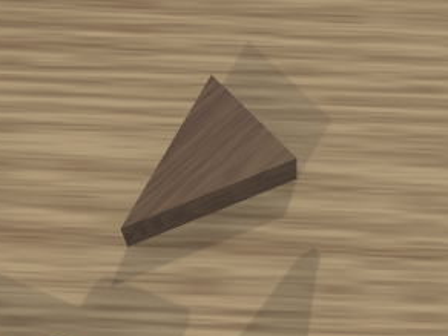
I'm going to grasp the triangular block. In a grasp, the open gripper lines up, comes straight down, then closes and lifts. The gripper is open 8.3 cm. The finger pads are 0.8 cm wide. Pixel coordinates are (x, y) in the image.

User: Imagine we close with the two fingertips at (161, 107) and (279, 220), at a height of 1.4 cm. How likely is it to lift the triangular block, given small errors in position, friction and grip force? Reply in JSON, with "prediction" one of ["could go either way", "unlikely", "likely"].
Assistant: {"prediction": "likely"}
